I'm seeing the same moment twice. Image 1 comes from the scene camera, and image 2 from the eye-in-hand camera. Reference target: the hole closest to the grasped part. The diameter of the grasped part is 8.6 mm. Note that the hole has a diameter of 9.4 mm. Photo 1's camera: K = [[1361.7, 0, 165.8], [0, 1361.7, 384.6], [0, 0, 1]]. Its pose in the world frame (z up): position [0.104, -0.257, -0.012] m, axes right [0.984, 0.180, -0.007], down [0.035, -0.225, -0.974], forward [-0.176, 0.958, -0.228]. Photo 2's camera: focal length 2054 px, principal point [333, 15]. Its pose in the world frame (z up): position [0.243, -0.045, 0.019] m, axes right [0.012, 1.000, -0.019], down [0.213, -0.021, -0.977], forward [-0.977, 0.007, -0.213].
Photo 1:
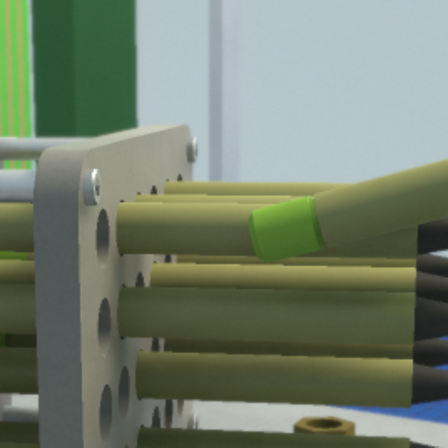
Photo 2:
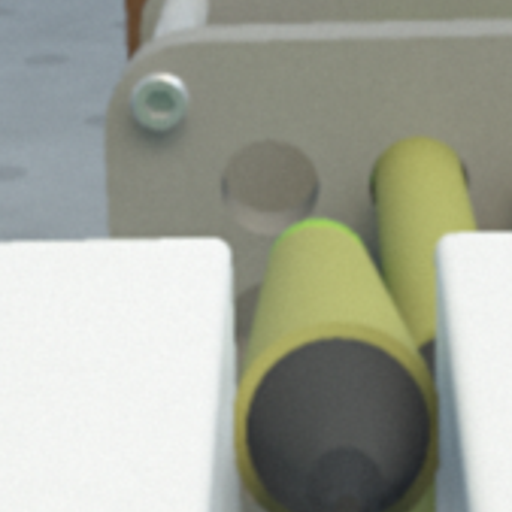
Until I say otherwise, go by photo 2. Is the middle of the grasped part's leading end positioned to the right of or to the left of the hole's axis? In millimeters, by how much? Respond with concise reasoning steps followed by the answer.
Leading end at [318, 270], hole at [270, 187]
Gap along the axis ≈ 23.3 mm
Pushed straight in, it lands at [316, 188]
Its miss has a component of 47.0 px to the right
Scale that way ≈ 10.53 px/mm
Offset = 47.0 / 10.53 = 4.5 mm
=> Right, 4.5 mm
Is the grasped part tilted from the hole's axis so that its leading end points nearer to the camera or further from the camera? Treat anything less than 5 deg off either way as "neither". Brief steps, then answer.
If it were straight, the grasped part would be seen about 19° from end-on
It's seen about 4° from end-on
Its rear end leans 19 - 4 = 15° nearer to the camera, so its leading end points further from the camera
=> Further
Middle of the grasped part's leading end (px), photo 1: [254, 238]
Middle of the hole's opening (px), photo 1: [102, 238]
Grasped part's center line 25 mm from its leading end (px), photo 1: [411, 197]
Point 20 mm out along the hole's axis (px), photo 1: [229, 240]
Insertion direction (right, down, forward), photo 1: [-0.98, -0.03, 0.18]
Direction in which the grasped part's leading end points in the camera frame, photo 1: [-0.95, 0.23, 0.22]
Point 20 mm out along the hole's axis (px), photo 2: [265, 256]
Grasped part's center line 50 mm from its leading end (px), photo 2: [325, 328]
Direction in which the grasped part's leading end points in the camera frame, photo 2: [-0.02, 0.05, 1.00]
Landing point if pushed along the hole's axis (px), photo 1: [109, 236]
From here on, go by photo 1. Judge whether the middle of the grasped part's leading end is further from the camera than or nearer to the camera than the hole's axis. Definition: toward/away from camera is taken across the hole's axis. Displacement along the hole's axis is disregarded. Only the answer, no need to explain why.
Further
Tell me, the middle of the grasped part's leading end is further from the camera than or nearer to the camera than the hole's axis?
Further
